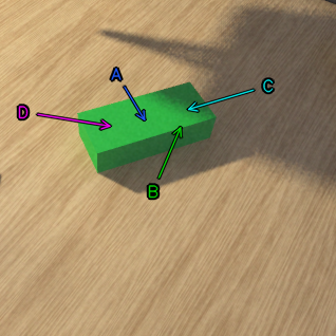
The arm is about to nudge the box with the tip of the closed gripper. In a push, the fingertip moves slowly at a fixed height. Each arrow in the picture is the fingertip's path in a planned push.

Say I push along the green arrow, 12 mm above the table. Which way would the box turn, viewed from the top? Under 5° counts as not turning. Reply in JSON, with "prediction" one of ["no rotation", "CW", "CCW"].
{"prediction": "CCW"}
